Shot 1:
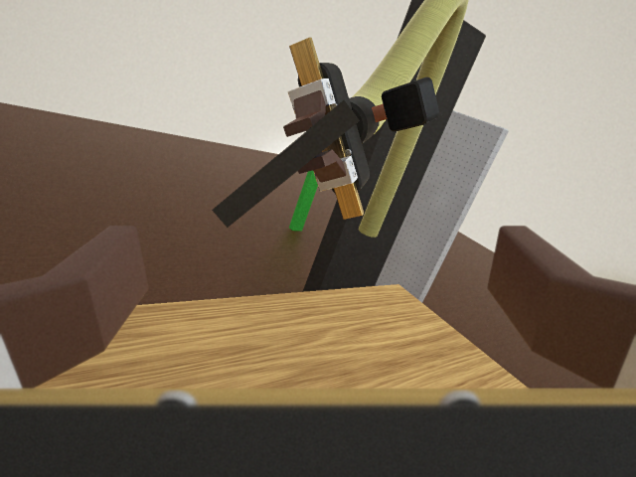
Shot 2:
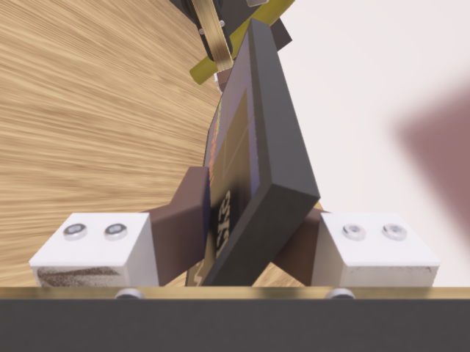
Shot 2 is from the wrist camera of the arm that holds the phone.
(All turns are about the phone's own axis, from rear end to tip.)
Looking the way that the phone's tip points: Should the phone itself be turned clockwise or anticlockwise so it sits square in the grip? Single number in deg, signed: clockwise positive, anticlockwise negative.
-21
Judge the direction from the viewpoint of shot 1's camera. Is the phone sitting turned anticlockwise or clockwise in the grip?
anticlockwise
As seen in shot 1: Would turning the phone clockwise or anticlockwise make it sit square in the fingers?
clockwise
